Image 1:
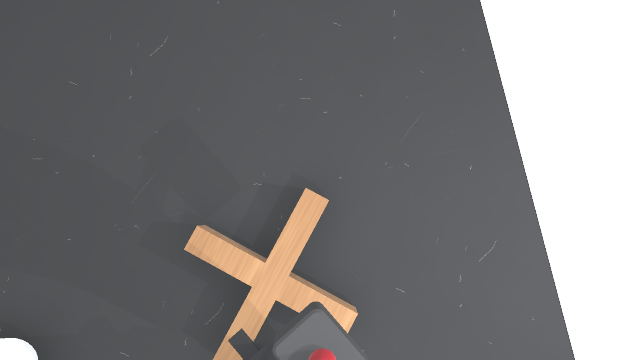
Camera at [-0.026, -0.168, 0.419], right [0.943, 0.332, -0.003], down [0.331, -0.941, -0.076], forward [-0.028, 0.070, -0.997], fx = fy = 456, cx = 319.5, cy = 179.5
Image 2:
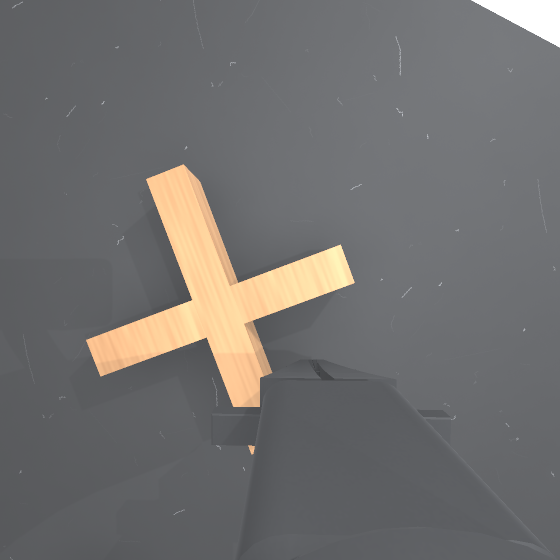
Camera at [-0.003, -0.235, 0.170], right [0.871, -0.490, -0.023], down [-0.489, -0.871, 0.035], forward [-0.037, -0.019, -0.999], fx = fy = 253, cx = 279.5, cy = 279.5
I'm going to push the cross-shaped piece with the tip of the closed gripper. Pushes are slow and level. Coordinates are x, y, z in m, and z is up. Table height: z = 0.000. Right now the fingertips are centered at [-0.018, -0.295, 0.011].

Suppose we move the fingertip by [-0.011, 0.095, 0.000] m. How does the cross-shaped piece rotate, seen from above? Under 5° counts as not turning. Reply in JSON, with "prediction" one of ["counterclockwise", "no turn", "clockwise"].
{"prediction": "counterclockwise"}

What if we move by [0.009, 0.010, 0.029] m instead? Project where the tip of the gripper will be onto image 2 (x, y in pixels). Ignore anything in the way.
[324, 362]

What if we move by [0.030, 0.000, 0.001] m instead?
[353, 343]

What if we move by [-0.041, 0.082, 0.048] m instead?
[152, 291]

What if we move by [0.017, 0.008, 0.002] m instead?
[330, 342]
